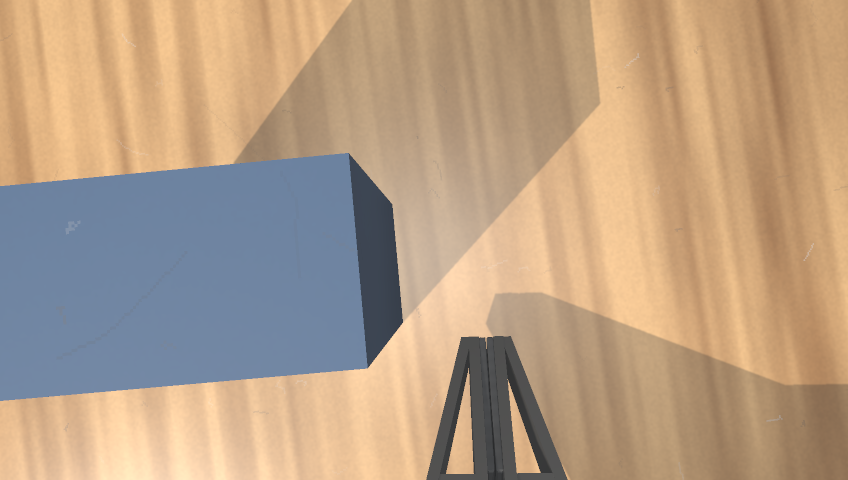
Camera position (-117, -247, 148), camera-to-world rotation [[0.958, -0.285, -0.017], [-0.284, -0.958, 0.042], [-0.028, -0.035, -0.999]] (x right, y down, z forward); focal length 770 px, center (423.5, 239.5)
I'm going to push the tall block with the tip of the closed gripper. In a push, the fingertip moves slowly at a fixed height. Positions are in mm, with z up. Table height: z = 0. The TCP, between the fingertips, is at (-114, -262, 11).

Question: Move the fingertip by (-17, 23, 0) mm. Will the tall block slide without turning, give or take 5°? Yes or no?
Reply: No

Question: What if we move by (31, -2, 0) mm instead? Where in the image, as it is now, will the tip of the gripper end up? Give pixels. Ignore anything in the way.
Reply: (655, 305)

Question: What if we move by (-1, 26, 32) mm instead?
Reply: (438, 187)
